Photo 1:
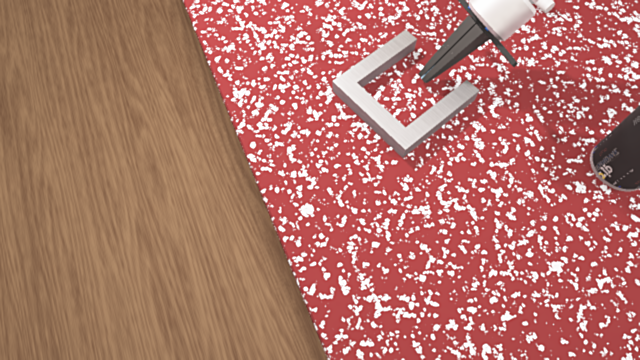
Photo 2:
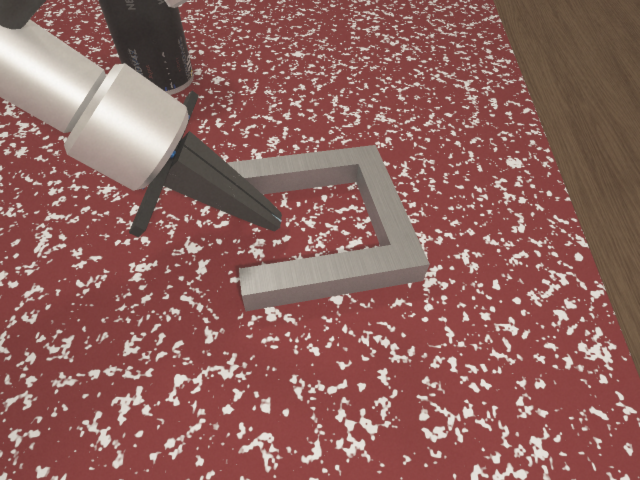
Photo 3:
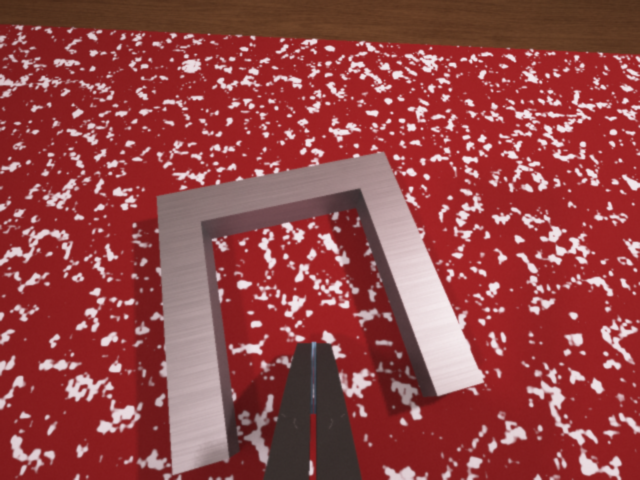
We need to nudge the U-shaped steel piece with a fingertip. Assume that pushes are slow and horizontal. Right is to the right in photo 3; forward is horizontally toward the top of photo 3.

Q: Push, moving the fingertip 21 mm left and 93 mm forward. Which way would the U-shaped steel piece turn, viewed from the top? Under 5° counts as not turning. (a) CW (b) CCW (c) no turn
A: c
